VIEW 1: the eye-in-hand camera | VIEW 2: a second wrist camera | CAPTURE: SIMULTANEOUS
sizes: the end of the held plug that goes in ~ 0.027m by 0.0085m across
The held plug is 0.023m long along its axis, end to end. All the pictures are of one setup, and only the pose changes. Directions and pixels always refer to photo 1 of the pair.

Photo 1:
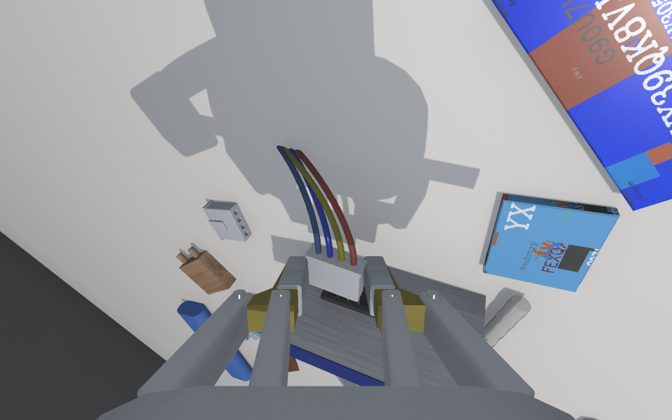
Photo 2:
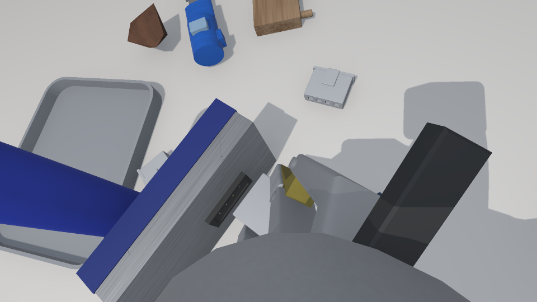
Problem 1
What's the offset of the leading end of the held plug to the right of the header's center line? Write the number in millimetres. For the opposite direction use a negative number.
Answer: -9.4
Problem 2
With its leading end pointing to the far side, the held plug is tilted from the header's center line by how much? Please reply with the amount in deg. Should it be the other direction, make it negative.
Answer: 0
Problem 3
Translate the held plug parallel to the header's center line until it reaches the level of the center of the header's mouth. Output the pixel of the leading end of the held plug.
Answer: (335, 295)
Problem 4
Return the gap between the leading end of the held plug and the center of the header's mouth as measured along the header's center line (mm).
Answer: 7.7

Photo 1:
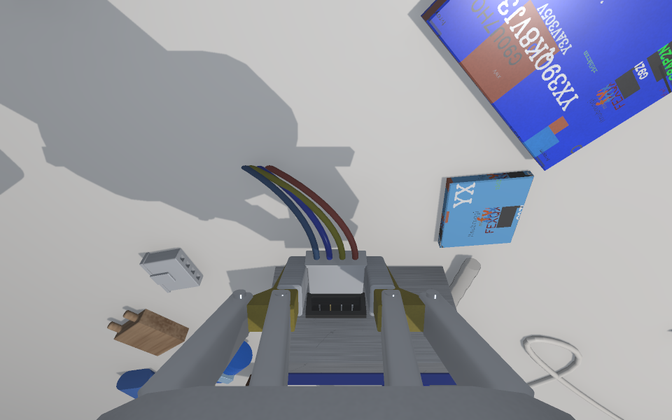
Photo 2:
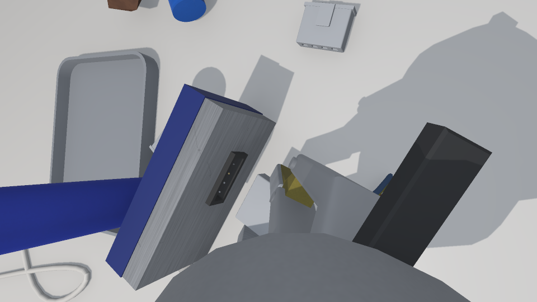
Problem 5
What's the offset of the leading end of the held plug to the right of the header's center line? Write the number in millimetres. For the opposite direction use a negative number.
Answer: 0.0
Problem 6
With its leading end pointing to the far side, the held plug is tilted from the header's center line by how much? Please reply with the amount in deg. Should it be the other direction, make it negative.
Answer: 0
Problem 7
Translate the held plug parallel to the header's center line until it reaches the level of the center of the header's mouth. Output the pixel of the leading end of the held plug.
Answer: (336, 303)
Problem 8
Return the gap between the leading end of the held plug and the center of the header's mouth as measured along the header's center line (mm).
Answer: 15.1

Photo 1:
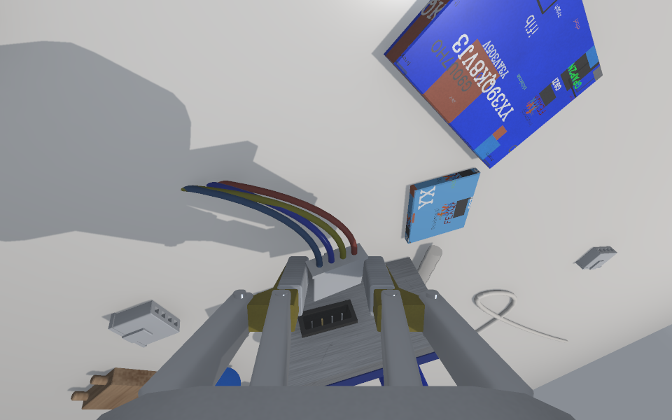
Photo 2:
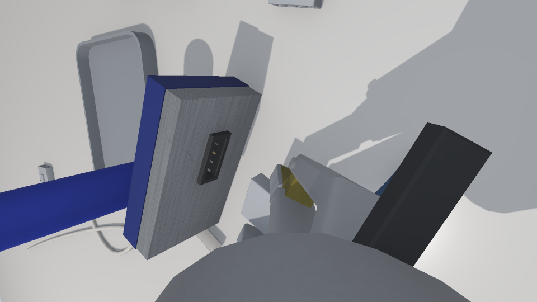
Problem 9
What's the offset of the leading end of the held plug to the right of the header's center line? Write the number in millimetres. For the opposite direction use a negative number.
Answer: 3.9
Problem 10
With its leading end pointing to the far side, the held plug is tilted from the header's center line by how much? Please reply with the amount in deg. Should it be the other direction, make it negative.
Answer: -1
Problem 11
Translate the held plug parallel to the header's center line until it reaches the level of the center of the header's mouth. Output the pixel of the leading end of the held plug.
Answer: (333, 313)
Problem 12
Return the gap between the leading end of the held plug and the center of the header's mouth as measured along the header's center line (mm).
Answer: 28.6
